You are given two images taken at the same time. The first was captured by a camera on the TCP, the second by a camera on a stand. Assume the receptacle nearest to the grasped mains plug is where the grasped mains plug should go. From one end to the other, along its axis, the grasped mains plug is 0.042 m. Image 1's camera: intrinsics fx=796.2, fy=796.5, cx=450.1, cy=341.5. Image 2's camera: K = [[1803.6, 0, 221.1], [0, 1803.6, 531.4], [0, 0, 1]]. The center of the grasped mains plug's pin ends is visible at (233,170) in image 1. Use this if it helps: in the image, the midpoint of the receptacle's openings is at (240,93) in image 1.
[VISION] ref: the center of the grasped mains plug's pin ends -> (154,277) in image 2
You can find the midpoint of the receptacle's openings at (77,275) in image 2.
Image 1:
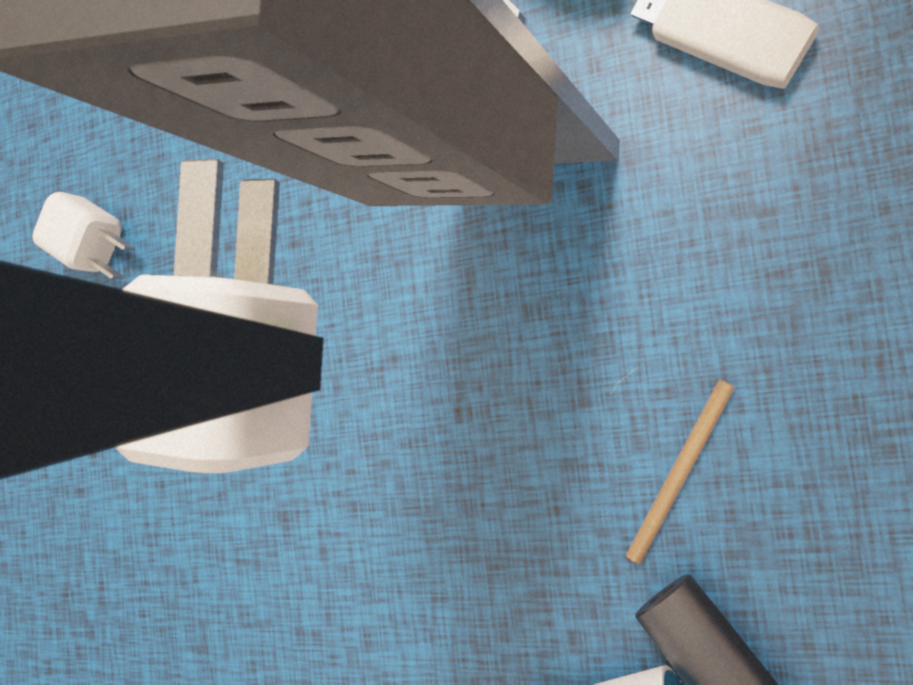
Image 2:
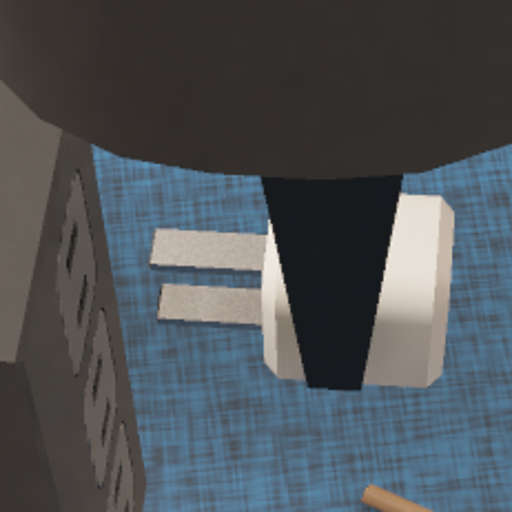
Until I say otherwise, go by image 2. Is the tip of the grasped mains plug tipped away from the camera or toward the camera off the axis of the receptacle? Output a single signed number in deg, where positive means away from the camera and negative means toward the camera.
0
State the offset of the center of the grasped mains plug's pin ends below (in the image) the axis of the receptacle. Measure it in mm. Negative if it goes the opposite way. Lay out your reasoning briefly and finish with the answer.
Tip at (154,277), receptacle at (77,275)
Gap along the axis ≈ 11.4 mm
Pushed straight in, it lands at (76,272)
Its miss has a component of 2.6 px up in the image
Scale that way ≈ 6.95 px/mm
Offset = 2.6 / 6.95 = 0.4 mm
=> -0.4
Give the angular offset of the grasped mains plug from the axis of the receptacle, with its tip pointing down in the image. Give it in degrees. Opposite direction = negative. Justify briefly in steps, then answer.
Tip at (154,277)
30 mm back along its center line: (362,289)
If it were straight, that would be at (362,289)
The difference has a component of 0.3 px down in the image
At about 7.06 px/mm, that's 0.3 / 7.06 = 0.0 mm
Its back end leans asin(0.0 / 30) = 0° that way
=> 0
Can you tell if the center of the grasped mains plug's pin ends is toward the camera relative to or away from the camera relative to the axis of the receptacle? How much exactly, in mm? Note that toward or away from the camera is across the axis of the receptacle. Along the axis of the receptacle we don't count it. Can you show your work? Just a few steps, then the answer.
Image 2: tip at (154,277), receptacle at (77,275)
Image 1: tip at (233,170), receptacle at (240,93)
Let g be the gap along the axis, d the offset away from image 2's camera, and s the offset downward in image 2
s ≈ -0.4 mm
In image 2 it looks 11.2 mm out along the axis: 0.98 g + 0.19 d = 11.2
In image 1 it looks -0.4 mm across the axis (right is positive): 0.98 d - 0.22 s = -0.4
Solving: g = 11.5 mm, d = -0.5 mm
=> 0.5 mm toward
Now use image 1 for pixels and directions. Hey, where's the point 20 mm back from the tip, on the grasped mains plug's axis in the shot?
(224,307)
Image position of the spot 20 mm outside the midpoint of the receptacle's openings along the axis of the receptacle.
(231,229)
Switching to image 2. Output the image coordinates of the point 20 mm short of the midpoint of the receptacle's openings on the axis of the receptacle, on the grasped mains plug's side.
(213,283)
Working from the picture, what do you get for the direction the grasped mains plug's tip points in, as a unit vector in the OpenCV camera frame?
[-0.99, -0.07, 0.10]
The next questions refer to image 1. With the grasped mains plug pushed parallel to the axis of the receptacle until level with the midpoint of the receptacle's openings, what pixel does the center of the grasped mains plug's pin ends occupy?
(238,91)
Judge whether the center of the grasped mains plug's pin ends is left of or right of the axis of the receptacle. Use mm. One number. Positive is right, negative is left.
-0.4
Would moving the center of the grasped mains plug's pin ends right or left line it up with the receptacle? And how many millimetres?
0.4 mm right
